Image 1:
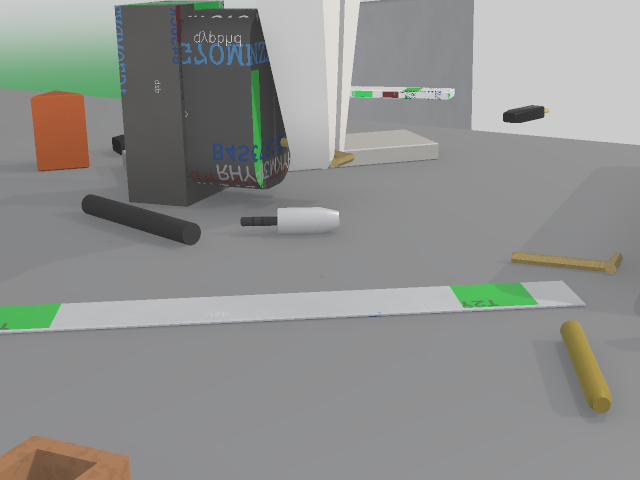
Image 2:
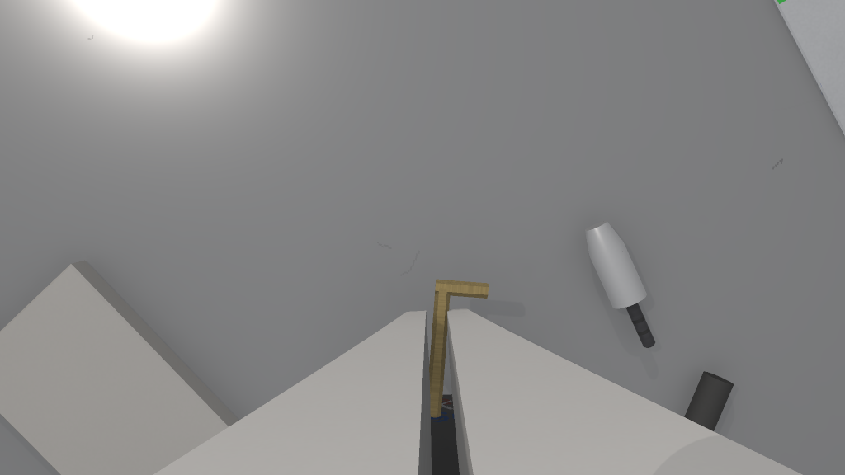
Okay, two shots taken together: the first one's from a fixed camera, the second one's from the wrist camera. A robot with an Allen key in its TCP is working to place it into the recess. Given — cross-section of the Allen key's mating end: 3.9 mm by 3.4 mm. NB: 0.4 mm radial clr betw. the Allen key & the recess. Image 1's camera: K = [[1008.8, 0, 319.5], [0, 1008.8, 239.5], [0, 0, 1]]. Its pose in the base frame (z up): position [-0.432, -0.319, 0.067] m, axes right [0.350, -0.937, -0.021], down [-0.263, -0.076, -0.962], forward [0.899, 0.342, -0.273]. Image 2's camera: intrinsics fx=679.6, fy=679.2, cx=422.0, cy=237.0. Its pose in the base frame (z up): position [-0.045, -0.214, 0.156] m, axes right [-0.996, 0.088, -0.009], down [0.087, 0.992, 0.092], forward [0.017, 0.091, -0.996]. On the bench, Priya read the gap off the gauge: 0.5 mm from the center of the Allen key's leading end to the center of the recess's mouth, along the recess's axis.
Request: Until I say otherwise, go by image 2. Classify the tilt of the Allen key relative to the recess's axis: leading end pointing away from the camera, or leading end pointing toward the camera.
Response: Toward
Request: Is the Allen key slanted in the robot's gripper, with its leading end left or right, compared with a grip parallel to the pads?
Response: Left
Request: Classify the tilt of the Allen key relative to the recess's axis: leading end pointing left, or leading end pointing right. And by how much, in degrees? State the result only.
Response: Left, 8 degrees
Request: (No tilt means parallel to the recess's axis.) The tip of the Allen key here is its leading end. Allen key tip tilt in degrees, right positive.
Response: -8
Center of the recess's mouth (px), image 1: (281, 141)
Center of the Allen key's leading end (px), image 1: (282, 141)
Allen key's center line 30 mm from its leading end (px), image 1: (343, 156)
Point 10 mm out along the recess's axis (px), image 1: (302, 142)
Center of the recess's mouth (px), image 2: (433, 417)
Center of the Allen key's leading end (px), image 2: (433, 416)
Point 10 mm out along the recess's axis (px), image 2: (431, 379)
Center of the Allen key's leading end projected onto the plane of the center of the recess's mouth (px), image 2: (433, 418)
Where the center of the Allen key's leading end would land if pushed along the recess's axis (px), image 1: (281, 141)
